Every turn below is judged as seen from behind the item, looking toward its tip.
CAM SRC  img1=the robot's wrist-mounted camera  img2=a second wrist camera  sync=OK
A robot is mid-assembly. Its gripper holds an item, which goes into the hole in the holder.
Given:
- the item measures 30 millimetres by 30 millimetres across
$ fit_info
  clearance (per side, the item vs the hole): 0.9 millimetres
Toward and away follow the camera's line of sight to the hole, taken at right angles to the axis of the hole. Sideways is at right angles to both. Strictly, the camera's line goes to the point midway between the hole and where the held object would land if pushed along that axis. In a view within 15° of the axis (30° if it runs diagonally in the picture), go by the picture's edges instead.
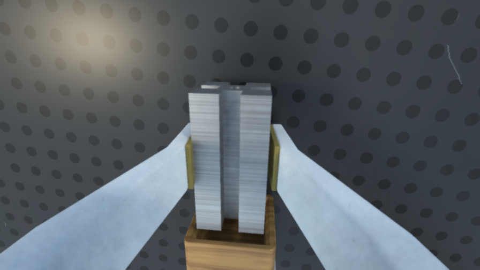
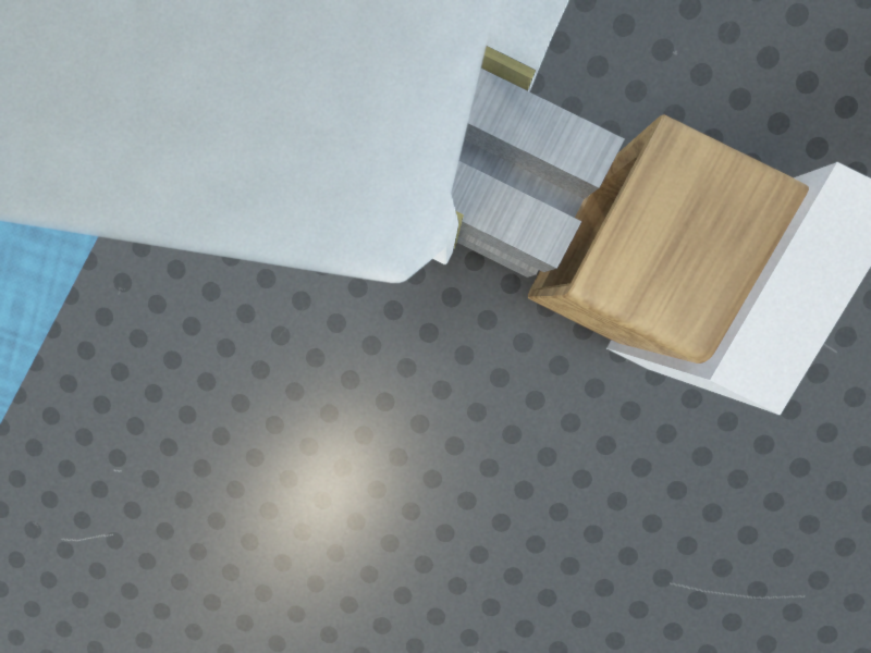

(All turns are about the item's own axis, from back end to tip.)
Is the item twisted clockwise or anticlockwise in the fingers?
clockwise
